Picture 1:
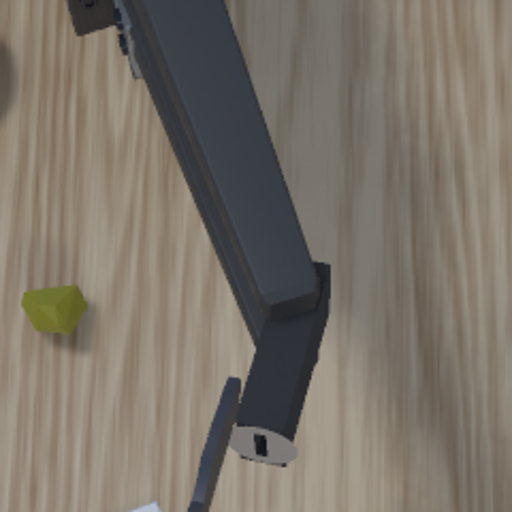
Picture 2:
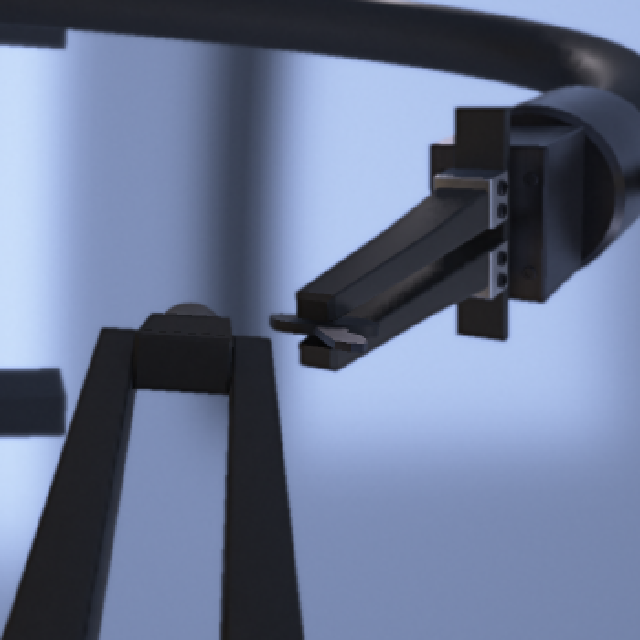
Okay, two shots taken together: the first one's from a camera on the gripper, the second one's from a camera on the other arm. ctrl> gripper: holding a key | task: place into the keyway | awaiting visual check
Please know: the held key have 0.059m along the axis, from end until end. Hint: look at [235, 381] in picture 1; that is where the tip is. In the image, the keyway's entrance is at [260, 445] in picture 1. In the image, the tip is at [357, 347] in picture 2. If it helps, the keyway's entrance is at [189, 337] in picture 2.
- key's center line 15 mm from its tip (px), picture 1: [211, 463]
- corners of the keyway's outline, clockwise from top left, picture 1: [253, 433], [265, 435], [268, 457], [255, 454]
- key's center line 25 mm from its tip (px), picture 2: [336, 334]
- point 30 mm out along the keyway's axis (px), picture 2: [193, 322]
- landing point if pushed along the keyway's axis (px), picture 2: [361, 351]
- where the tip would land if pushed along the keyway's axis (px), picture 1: [245, 346]
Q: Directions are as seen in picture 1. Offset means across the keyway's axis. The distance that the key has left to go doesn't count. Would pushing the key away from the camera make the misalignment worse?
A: No
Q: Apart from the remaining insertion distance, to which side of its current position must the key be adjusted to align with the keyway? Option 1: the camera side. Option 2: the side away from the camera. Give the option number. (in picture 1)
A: 2
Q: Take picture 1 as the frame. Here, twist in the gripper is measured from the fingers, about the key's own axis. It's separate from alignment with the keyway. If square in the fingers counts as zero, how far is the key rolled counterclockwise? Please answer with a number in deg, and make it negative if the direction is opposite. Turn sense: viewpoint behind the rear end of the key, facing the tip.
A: 8
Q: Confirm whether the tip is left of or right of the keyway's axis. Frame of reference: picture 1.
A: left
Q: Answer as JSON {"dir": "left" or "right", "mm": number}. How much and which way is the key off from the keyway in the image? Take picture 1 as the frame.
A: {"dir": "left", "mm": 7.6}
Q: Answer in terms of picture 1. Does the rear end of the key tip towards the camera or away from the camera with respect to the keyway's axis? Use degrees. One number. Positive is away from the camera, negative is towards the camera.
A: 3
